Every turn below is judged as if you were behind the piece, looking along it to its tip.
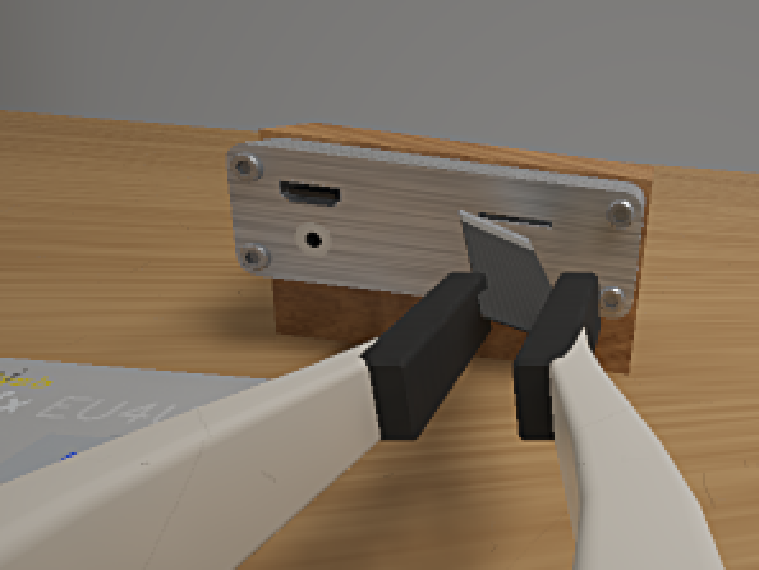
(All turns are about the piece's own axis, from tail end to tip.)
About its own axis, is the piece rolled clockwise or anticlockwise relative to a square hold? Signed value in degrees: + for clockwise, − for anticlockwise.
31
